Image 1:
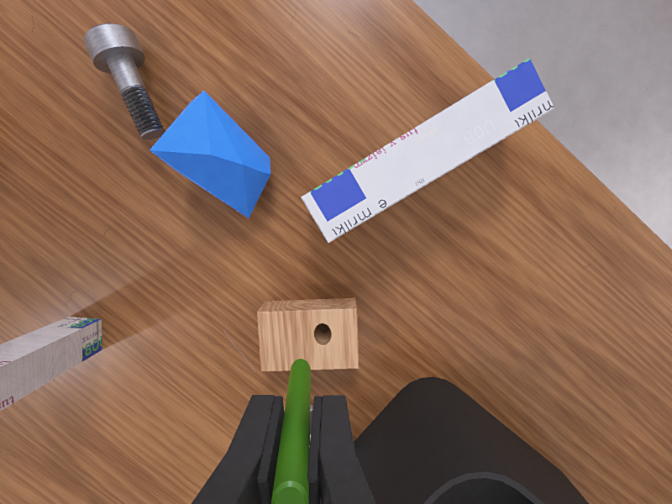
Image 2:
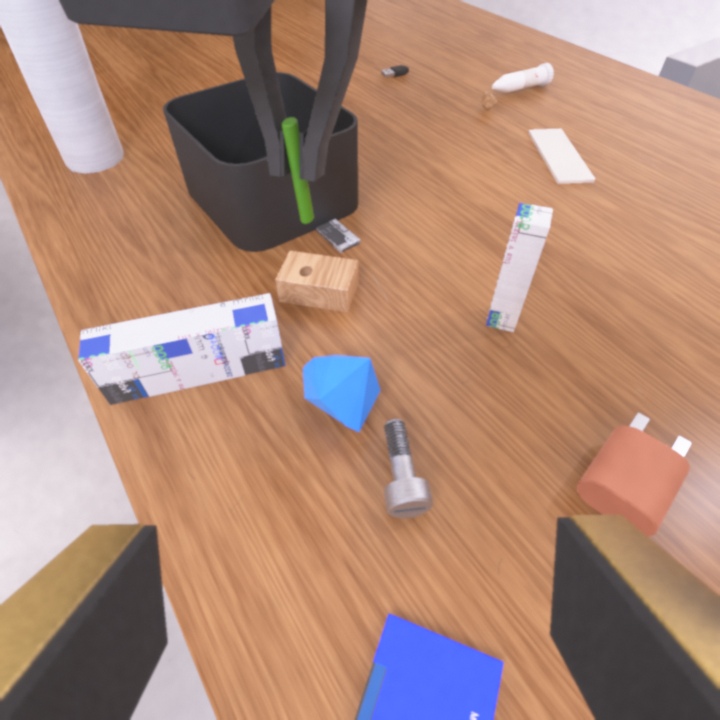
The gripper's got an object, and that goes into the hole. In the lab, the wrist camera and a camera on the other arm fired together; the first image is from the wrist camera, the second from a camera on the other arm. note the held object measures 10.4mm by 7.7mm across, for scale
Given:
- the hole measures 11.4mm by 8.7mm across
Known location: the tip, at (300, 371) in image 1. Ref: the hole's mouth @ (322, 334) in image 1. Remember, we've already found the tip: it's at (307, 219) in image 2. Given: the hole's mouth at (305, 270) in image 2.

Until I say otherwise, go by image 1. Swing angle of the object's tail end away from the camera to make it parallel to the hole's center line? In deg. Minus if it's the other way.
+1
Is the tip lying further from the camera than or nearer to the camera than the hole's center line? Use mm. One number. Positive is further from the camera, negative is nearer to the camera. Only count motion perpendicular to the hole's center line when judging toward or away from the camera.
-1
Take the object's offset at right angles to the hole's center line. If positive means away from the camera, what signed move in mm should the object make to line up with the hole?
+1 mm
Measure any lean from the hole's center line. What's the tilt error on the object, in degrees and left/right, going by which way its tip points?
4° left
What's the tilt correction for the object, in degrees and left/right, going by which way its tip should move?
4° right
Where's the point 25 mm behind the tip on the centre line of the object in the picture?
(297, 409)
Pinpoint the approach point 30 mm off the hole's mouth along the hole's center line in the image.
(319, 361)
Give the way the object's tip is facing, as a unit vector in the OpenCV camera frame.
[-0.06, -0.12, 0.99]
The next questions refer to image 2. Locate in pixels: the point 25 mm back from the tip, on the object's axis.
(300, 181)
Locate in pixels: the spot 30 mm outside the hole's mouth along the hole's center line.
(301, 234)
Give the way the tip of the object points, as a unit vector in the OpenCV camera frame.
[0.08, 0.64, 0.76]
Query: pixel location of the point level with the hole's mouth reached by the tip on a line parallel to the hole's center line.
(313, 274)
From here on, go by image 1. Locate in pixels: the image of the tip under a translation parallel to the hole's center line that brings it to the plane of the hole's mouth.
(310, 329)
